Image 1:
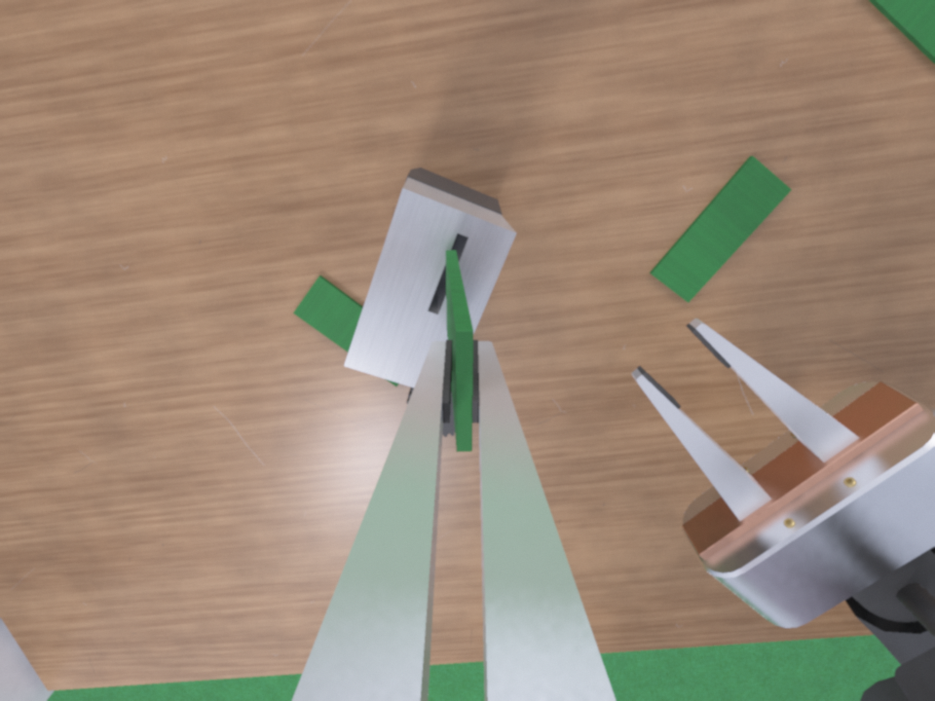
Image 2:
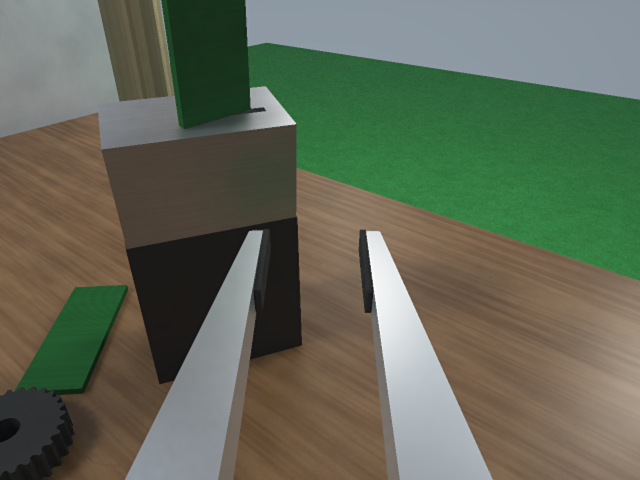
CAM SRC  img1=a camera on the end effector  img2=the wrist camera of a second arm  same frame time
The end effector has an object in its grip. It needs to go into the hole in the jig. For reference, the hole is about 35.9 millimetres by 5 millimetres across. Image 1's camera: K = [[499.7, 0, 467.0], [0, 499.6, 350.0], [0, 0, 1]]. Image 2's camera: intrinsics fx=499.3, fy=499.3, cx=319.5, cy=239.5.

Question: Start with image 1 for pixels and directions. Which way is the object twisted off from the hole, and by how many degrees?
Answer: Counterclockwise, 21.4°
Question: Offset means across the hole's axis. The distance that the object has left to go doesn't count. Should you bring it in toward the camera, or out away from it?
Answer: In toward the camera
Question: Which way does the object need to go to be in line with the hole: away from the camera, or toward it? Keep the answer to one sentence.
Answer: It needs to go toward the camera.
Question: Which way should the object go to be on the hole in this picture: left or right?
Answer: left
